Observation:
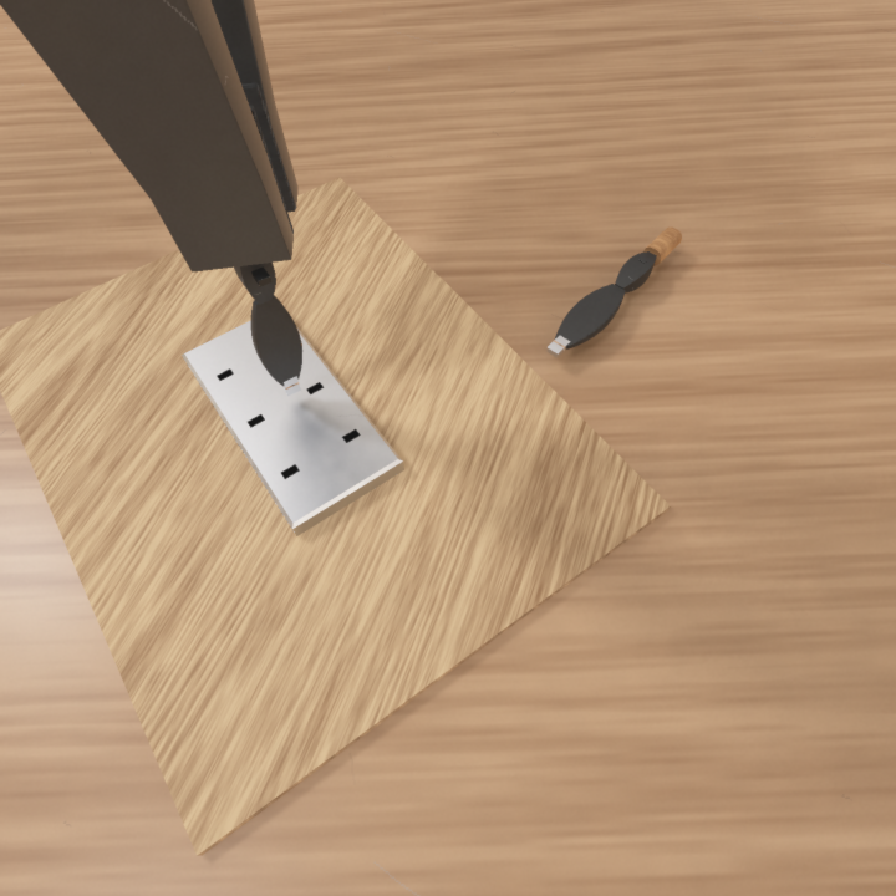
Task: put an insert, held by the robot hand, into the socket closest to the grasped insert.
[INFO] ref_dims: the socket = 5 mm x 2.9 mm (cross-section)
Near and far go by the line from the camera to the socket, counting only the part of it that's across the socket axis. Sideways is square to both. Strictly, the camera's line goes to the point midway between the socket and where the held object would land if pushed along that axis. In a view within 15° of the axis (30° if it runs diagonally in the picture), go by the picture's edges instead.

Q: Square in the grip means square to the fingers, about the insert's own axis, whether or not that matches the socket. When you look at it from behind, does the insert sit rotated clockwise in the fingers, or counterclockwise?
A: counterclockwise
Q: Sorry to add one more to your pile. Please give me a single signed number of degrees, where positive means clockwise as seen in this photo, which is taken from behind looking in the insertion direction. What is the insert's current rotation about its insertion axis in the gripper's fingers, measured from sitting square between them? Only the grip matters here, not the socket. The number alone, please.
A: -29
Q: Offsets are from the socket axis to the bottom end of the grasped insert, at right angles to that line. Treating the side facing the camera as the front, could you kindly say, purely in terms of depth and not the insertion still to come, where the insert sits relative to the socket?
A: In front of it
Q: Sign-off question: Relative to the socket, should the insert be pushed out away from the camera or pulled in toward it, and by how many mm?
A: Out away from the camera, 1.7 mm
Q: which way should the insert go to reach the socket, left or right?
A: right
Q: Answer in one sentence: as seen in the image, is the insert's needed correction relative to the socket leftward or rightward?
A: Its needed correction is rightward.
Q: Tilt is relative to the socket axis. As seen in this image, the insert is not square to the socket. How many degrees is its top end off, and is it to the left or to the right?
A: 2 degrees, to the right
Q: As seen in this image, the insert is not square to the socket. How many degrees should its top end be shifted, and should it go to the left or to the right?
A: 2 degrees, to the left
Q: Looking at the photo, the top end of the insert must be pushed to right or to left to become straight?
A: left
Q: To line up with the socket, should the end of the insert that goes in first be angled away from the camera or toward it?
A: away
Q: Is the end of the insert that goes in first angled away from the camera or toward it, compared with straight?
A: toward
